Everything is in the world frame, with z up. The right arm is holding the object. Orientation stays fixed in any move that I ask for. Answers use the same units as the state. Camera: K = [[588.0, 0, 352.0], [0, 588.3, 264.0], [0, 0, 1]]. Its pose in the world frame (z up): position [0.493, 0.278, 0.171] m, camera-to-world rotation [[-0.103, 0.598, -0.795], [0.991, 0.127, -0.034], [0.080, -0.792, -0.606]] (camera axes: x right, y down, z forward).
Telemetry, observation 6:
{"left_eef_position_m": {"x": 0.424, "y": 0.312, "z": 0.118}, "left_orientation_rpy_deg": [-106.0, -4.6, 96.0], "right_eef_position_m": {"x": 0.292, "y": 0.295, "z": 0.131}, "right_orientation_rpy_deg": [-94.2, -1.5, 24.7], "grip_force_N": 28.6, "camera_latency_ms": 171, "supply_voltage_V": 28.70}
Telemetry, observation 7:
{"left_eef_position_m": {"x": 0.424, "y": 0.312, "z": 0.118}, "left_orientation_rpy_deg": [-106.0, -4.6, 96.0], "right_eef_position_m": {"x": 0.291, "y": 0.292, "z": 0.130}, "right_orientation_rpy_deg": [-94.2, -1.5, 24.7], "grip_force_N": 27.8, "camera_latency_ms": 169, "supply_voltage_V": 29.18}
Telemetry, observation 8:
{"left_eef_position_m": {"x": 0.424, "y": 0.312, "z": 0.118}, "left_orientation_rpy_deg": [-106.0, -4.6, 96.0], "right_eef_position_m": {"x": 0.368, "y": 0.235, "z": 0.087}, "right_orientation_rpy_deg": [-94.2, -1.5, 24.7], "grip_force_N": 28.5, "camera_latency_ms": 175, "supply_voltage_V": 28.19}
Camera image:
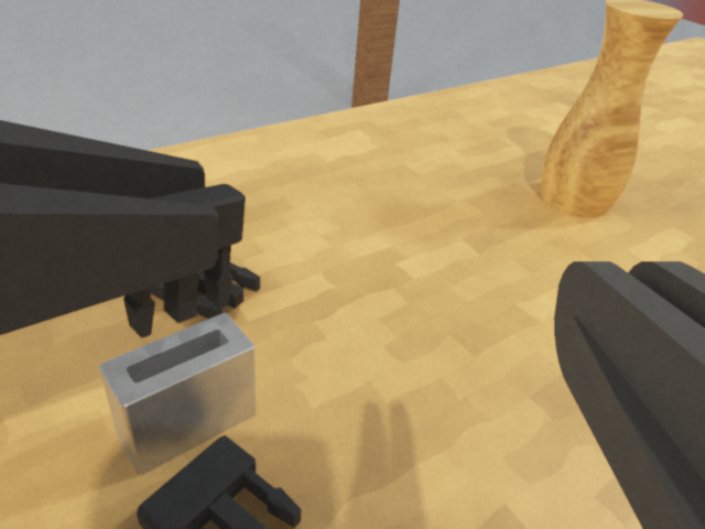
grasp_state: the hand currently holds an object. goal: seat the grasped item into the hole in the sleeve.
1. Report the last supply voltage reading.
28.19 V

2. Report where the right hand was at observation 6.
{"x": 0.292, "y": 0.295, "z": 0.131}
